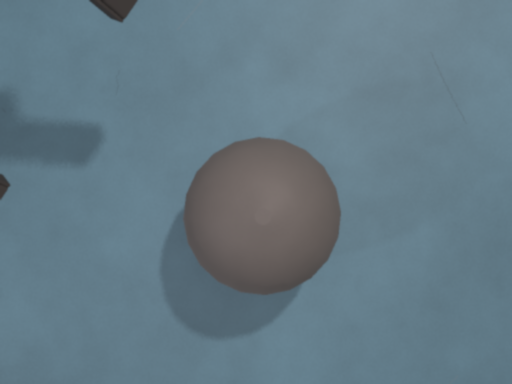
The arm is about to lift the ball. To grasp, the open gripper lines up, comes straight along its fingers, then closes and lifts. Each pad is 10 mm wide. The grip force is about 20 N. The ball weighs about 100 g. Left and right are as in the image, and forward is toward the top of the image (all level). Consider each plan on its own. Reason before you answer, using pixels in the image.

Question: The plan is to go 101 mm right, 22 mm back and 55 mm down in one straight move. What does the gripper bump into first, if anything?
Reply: Path of the gripper's tip: (62, 100) to (324, 171)
Height above the table: 82 mm to 26 mm
After 70 mm, a finger hits the ball at (192, 220).
Answer: The ball

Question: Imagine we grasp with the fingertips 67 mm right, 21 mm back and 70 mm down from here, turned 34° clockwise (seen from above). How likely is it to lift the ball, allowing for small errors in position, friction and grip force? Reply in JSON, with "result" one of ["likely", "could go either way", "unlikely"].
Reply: Open fingertips: (185, 198) and (318, 145)
Their height above the table: 12 mm
Way in: clear.
The fingers overlap it by 23 mm from their tips.
They meet a corner or a slope.
That's too steep for friction to hold.
Answer: {"result": "unlikely"}

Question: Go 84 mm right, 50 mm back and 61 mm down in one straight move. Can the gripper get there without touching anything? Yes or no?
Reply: Path of the gripper's tip: (62, 100) to (286, 232)
Height above the table: 82 mm to 21 mm
After 87 mm, a finger hits the ball at (285, 140).
Answer: No
